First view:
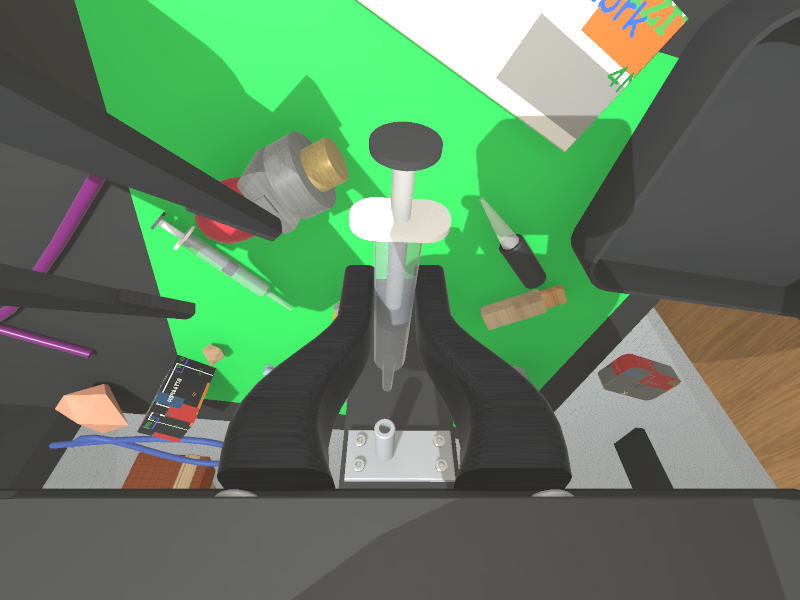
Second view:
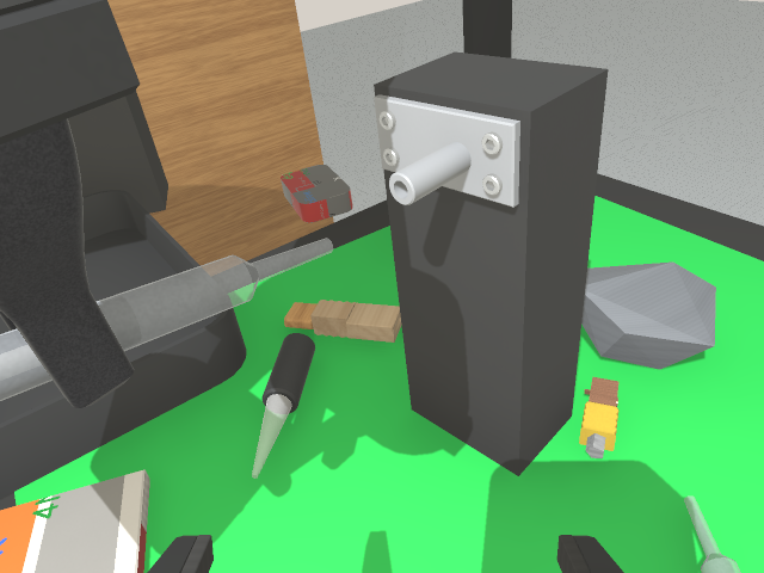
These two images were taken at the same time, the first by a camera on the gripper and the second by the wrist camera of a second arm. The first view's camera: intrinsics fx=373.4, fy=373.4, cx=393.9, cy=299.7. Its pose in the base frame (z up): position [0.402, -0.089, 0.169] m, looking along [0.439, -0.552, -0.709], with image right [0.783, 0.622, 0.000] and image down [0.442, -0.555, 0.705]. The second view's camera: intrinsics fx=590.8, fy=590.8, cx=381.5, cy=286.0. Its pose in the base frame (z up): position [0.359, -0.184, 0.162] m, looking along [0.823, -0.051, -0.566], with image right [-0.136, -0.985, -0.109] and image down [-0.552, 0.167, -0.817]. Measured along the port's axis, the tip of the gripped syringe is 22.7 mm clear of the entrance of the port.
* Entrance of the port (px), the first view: (384, 428)
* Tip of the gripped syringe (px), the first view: (387, 387)
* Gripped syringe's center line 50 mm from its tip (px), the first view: (393, 303)
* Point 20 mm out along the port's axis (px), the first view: (384, 401)
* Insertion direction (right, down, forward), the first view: [-0.01, 0.71, 0.70]
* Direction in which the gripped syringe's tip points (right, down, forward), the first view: [-0.05, 0.60, 0.80]
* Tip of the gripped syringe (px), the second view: (328, 245)
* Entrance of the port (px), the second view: (400, 189)
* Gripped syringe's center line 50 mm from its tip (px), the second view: (93, 332)
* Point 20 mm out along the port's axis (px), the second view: (337, 225)
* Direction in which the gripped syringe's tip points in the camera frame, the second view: [0.73, -0.33, 0.60]
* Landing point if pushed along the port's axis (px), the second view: (399, 204)
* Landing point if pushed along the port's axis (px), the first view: (387, 418)
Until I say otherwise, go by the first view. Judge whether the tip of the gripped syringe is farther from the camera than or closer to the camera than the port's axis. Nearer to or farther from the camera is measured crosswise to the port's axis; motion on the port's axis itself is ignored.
Farther
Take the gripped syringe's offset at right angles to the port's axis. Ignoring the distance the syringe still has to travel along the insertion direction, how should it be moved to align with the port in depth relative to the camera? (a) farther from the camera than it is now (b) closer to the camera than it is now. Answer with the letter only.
b
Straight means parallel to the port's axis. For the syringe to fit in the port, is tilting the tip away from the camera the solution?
No
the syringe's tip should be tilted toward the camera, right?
yes
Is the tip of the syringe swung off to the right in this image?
No.
